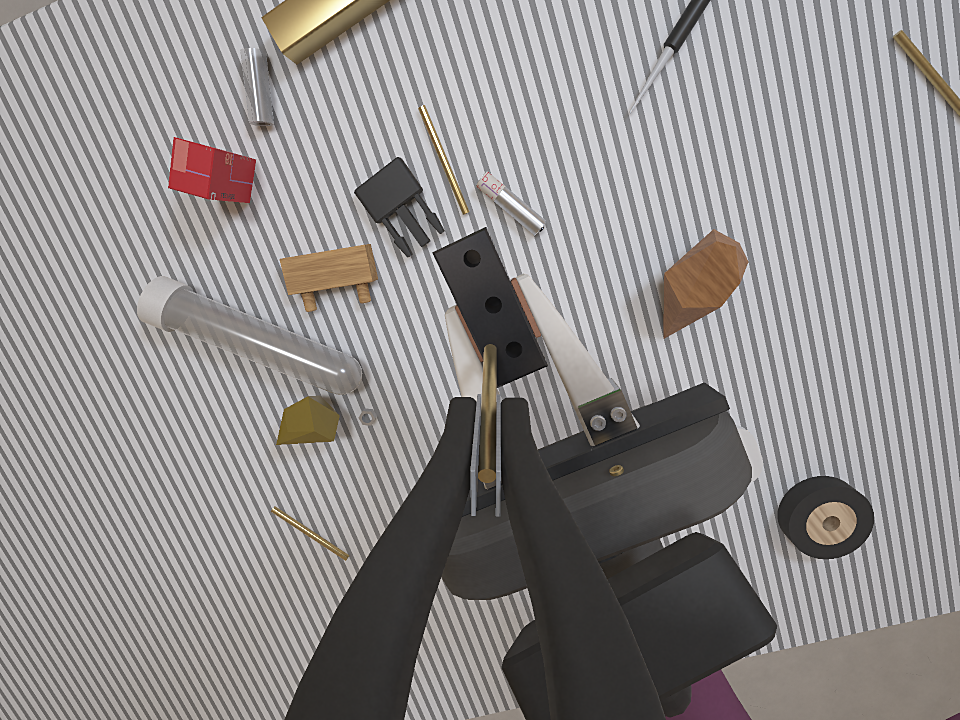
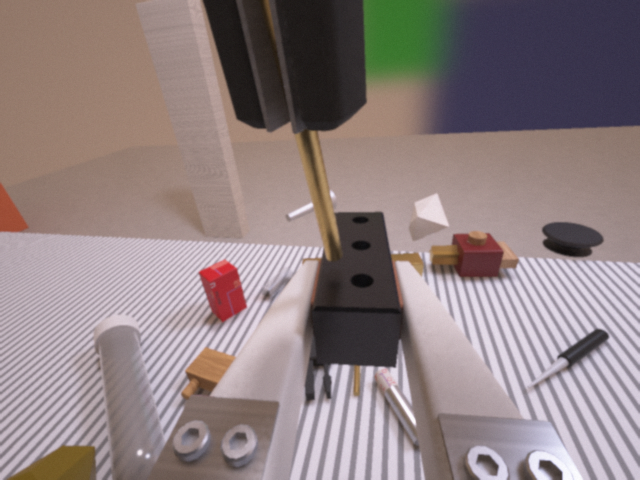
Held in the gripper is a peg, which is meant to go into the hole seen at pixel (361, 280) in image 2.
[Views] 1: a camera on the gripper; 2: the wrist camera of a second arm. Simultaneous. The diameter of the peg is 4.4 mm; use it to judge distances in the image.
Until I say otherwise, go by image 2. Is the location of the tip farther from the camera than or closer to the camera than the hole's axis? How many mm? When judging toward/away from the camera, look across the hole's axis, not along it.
farther, 4.6 mm

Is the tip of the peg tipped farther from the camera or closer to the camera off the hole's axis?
farther

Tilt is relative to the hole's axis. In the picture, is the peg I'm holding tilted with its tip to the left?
No

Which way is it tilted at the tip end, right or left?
right
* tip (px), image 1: (490, 349)
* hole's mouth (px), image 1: (514, 349)
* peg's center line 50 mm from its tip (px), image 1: (487, 443)
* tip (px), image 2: (334, 255)
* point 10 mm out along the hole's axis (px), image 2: (362, 246)
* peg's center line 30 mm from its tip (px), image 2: (309, 149)
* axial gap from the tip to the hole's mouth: 4.8 mm
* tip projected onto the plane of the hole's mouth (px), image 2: (335, 269)
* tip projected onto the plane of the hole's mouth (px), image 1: (490, 346)

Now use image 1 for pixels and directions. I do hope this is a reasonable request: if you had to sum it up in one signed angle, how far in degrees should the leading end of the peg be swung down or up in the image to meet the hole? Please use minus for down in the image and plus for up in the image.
-15.5°

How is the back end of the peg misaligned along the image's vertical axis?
Tilted down
